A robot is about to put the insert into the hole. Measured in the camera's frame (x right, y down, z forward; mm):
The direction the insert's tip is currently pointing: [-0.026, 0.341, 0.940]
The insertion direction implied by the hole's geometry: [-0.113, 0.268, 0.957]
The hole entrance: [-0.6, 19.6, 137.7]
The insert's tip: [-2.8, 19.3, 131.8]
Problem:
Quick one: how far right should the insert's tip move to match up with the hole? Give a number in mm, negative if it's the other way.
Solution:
2.9

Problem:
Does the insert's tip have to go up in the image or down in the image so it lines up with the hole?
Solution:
up

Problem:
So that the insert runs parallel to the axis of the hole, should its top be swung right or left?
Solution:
right

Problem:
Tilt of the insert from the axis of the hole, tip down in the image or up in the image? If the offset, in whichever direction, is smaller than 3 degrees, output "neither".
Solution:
down
